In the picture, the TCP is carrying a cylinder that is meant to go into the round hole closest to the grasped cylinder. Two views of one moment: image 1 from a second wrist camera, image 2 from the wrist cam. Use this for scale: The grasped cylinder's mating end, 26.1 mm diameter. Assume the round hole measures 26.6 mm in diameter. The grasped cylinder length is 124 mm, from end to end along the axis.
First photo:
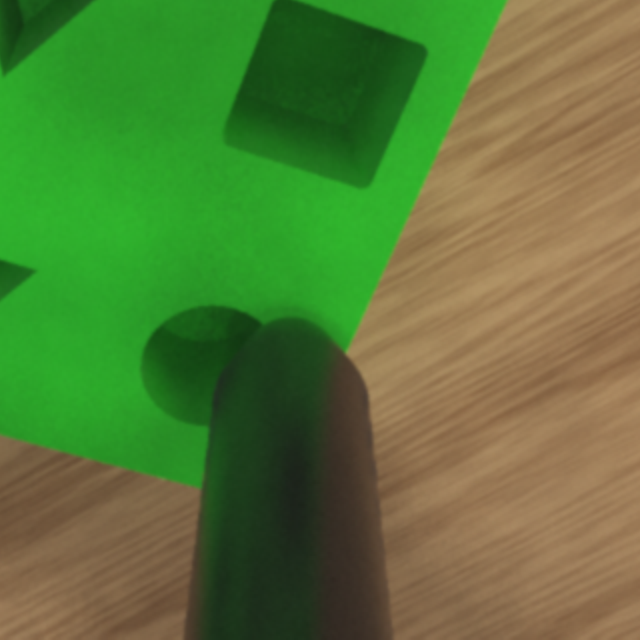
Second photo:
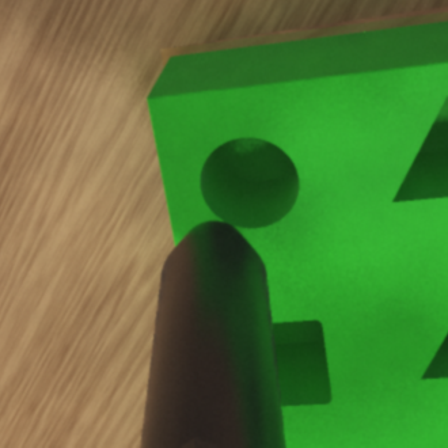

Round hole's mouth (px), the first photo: (211, 367)
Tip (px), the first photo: (291, 359)
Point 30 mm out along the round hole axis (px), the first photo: (215, 464)
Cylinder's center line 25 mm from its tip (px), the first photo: (290, 436)
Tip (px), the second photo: (214, 249)
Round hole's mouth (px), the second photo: (249, 183)
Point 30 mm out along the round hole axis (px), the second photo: (240, 236)
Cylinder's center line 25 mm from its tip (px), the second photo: (213, 301)
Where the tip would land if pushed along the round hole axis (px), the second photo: (218, 229)
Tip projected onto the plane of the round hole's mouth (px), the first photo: (286, 327)
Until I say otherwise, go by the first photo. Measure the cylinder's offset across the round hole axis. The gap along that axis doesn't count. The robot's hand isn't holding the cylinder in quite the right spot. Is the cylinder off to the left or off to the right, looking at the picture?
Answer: It's off to the right.
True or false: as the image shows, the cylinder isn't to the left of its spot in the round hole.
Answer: True
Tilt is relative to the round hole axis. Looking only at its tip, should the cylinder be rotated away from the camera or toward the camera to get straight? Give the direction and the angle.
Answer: Toward the camera, 3°
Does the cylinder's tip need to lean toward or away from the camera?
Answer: It needs to lean toward the camera.
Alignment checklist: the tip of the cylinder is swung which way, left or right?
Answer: right
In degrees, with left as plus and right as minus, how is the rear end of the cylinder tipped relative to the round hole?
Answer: +5°
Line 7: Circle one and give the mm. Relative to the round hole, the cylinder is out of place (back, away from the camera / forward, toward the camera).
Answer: Forward, toward the camera, 7.0 mm
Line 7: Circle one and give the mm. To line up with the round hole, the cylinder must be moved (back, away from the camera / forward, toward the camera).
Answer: Back, away from the camera, 7.0 mm
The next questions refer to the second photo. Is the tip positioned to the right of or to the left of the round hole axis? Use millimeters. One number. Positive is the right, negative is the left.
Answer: -5.8
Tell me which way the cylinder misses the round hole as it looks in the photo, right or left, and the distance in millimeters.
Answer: Left, 5.8 millimeters
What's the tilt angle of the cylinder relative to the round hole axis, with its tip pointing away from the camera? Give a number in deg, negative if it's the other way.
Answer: 1
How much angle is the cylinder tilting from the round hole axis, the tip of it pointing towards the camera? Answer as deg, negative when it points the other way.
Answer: -1
